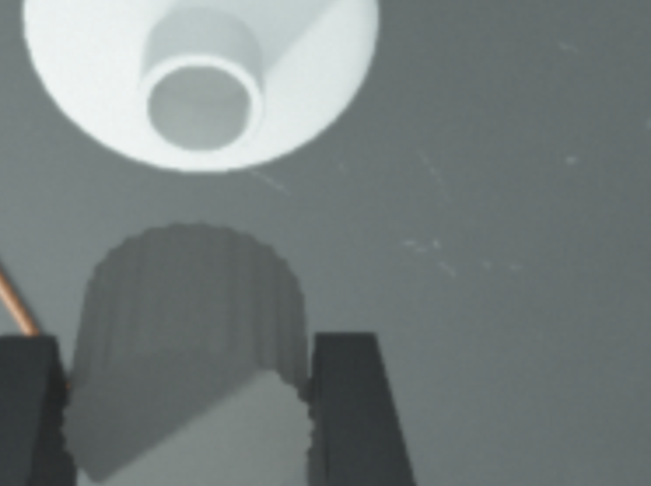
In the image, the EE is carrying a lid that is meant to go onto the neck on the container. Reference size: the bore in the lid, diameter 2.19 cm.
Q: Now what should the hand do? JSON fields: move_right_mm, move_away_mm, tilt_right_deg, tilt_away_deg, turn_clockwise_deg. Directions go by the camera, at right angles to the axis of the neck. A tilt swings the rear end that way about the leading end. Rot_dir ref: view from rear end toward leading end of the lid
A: {"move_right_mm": -0.1, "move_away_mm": -0.8, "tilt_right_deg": 1, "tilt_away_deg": 2, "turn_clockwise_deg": 0}
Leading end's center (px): (194, 307)
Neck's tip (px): (200, 109)
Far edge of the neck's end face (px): (198, 159)
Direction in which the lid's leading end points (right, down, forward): [-0.01, -0.61, 0.79]
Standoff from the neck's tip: 43.1 mm
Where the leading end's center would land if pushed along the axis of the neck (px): (200, 114)
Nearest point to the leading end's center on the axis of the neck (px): (194, 302)
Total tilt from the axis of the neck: 2°
